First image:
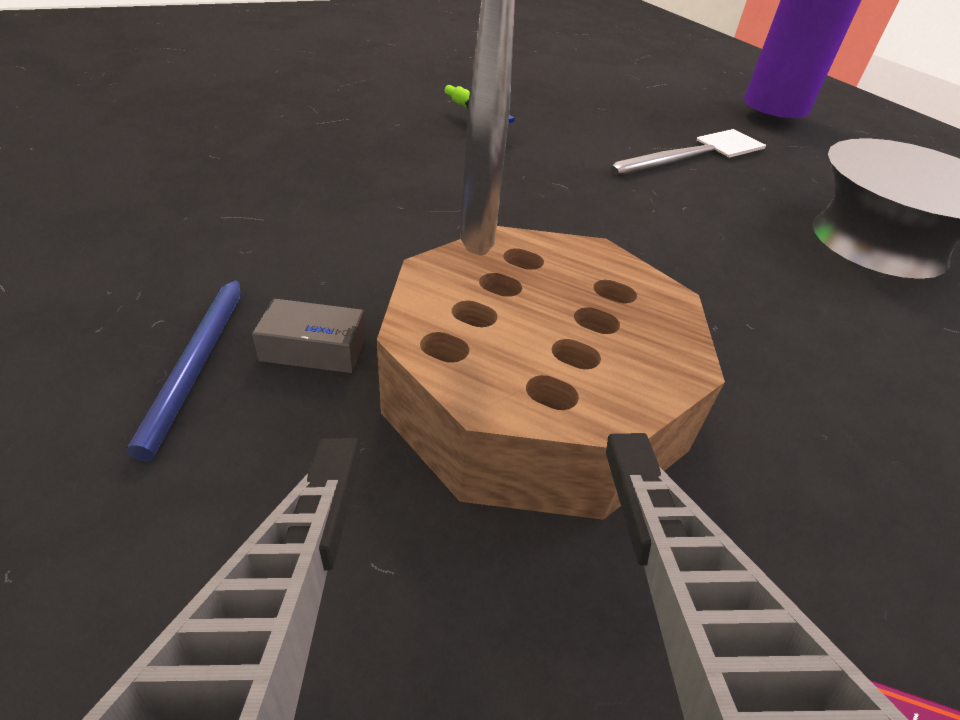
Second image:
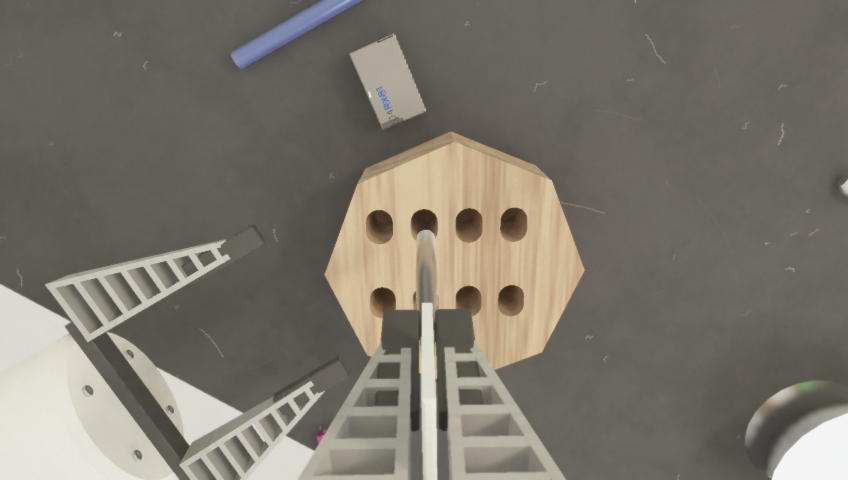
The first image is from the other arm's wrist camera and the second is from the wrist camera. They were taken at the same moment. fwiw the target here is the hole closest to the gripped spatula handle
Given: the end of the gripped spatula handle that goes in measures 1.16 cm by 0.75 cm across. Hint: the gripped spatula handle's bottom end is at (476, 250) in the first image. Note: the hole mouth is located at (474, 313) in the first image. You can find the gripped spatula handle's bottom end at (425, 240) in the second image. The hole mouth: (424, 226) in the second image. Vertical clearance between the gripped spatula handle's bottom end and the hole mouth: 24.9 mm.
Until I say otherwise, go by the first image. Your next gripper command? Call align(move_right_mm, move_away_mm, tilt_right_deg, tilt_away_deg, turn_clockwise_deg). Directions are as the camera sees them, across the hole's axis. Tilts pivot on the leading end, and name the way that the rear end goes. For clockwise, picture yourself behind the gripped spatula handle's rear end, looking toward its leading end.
align(1.2, -1.3, 0, 0, 0)
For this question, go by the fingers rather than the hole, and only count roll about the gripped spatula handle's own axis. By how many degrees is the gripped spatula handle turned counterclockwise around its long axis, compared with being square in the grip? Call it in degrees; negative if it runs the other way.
0.0
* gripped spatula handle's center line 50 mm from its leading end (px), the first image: (490, 87)
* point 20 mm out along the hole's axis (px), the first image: (478, 265)
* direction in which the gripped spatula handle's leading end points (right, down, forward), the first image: [-0.08, 0.72, 0.68]
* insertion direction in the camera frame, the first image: [-0.08, 0.73, 0.68]
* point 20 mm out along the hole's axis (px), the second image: (424, 240)
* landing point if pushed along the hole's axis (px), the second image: (425, 223)
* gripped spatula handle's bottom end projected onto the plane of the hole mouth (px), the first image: (471, 311)
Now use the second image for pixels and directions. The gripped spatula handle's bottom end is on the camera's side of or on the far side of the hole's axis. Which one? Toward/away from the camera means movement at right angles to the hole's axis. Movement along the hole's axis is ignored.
camera's side
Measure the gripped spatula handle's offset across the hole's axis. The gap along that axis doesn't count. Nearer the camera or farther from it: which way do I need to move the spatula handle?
Farther from it.
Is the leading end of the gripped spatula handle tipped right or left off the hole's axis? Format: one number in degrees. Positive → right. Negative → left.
0.0
